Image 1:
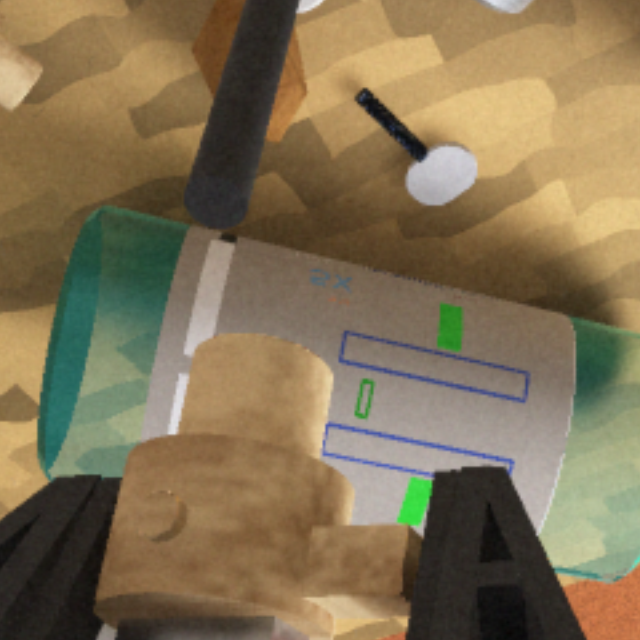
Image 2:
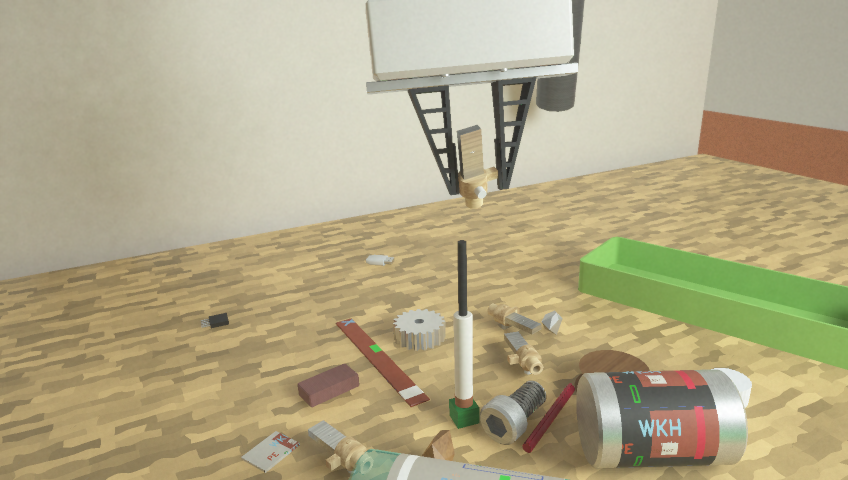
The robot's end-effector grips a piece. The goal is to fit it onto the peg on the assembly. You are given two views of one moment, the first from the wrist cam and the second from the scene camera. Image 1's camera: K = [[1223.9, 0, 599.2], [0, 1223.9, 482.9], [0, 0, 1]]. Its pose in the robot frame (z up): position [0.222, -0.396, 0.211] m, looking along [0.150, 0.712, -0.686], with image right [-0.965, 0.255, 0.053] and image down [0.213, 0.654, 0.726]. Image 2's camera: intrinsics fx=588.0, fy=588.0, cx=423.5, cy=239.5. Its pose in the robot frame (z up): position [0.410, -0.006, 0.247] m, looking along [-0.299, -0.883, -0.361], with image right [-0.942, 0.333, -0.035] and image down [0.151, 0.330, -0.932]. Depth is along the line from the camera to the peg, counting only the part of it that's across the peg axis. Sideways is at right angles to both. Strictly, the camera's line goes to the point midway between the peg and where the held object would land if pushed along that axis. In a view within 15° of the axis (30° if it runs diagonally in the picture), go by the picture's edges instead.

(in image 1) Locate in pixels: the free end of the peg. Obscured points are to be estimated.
(215, 203)
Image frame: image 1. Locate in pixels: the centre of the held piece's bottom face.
(264, 365)
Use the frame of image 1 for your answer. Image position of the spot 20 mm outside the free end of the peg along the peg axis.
(178, 333)
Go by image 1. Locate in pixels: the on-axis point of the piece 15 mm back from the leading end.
(233, 532)
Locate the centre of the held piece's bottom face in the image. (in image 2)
(474, 203)
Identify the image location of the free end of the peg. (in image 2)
(461, 241)
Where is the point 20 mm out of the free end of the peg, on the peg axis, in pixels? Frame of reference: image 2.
(461, 212)
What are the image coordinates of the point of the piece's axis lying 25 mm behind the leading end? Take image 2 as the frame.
(472, 171)
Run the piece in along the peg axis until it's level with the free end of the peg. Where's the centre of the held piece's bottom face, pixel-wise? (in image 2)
(474, 240)
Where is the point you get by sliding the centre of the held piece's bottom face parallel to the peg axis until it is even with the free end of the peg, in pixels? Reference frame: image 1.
(299, 193)
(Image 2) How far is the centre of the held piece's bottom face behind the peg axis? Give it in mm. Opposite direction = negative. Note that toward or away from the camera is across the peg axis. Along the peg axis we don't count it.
2
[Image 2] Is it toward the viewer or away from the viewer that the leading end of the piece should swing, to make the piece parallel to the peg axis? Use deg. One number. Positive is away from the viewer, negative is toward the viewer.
-22
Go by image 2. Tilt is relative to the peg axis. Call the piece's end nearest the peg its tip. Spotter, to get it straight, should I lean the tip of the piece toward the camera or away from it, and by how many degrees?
Toward the camera, 22°
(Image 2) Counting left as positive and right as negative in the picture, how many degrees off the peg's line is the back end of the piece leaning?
3°
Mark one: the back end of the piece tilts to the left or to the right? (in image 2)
left
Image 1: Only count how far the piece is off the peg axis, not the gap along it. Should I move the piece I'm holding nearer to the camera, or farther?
I should move it farther.
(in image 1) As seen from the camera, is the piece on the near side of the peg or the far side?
near
